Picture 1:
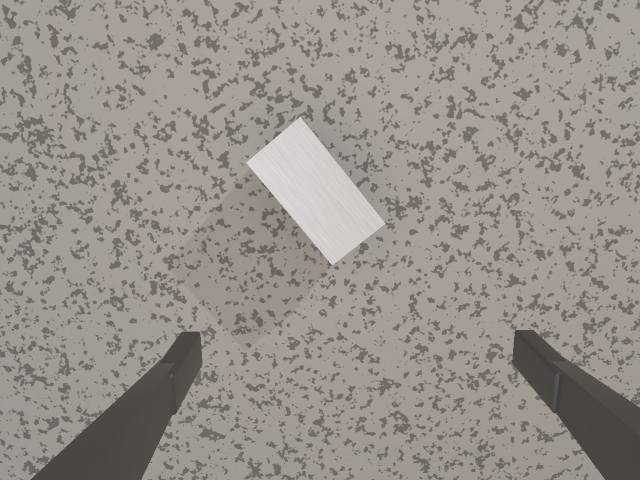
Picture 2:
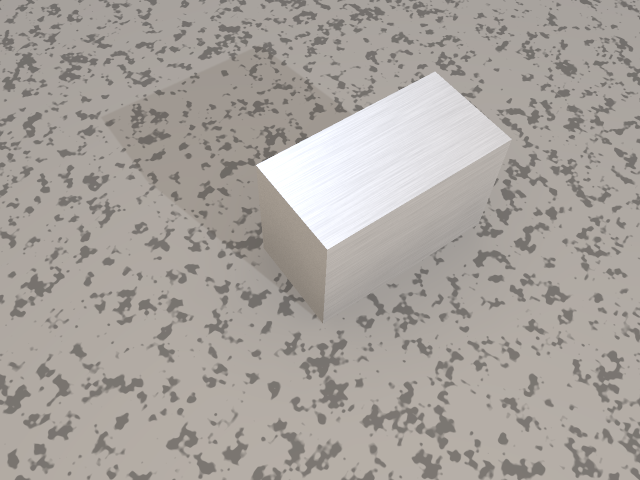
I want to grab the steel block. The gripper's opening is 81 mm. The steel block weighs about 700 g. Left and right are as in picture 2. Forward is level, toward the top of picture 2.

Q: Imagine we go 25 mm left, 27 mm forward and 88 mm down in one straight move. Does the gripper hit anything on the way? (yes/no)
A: no
